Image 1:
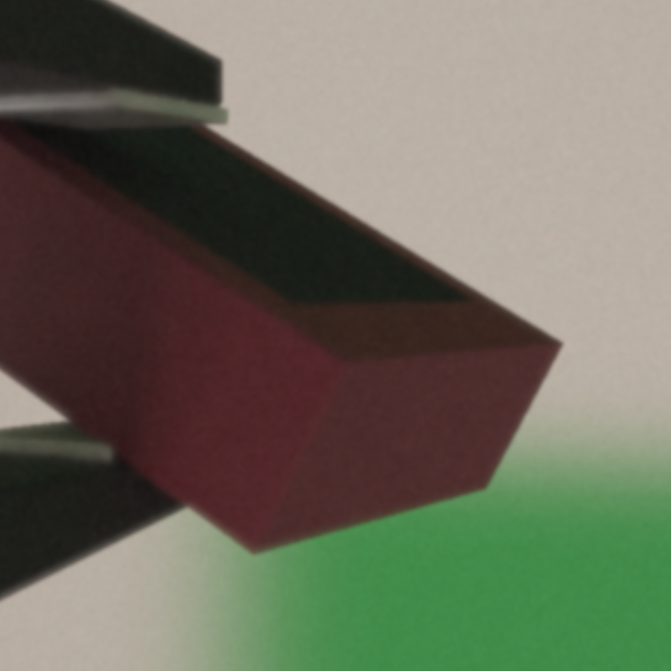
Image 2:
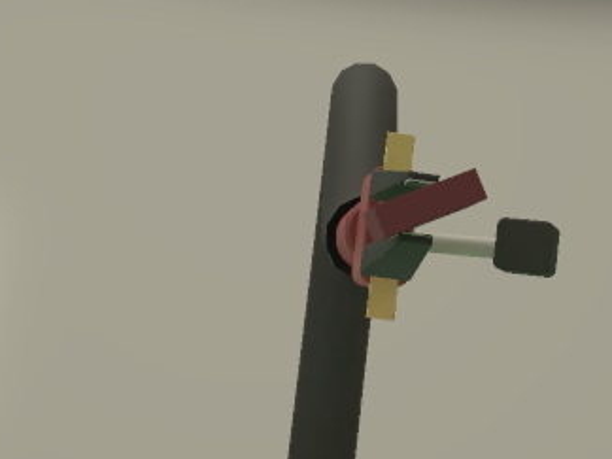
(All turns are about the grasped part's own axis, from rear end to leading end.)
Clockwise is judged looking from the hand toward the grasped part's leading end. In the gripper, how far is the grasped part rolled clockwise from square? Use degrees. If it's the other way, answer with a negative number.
+28
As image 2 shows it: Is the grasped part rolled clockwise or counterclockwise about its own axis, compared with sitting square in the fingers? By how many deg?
28° counterclockwise
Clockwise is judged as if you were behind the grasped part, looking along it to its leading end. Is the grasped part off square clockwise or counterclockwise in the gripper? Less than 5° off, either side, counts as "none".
Clockwise
